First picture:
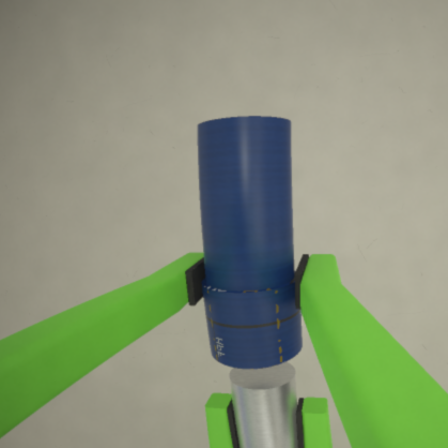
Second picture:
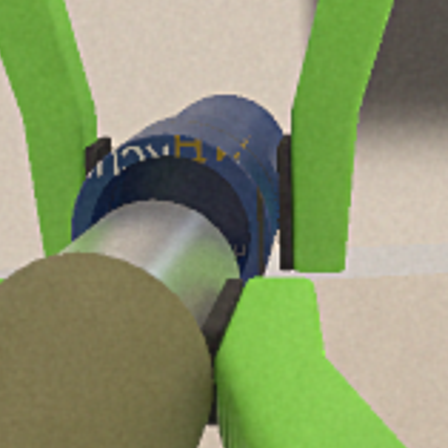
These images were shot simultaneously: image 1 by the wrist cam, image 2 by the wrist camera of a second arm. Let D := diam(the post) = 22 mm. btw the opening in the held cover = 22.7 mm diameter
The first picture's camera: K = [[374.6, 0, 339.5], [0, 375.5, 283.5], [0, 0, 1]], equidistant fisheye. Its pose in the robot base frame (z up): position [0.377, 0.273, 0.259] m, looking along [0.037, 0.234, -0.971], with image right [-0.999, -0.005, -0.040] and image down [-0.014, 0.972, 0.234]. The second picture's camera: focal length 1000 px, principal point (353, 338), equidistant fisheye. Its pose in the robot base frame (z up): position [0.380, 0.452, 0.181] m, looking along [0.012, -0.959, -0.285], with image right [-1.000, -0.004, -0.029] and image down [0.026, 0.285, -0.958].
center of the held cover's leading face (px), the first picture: (256, 346)

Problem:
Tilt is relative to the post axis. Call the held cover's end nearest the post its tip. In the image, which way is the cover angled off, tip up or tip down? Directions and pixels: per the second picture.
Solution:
Tip down

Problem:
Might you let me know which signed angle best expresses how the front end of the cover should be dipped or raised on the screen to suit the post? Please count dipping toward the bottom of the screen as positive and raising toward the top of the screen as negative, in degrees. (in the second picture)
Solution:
-2°
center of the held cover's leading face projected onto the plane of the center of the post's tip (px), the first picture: (259, 378)
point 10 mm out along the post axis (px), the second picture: (169, 266)
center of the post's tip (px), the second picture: (156, 284)

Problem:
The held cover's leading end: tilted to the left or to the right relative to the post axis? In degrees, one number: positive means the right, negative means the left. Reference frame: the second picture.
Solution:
1
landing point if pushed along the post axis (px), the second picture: (153, 255)
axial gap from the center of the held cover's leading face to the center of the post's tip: 11 mm
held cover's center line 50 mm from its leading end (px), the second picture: (215, 171)
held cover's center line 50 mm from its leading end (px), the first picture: (245, 178)
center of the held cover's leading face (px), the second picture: (169, 236)

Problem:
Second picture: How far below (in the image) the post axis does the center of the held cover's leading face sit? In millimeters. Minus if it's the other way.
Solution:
-4

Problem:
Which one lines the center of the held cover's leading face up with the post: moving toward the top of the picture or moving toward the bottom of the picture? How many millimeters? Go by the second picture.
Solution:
down, 4 mm
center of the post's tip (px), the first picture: (262, 372)
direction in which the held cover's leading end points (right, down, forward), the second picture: [0.01, 0.34, -0.94]

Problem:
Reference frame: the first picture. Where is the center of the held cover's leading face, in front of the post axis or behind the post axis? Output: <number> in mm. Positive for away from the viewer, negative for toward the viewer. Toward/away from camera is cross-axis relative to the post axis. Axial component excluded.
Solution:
-4

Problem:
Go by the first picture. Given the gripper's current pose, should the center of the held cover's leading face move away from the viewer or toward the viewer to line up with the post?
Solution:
away
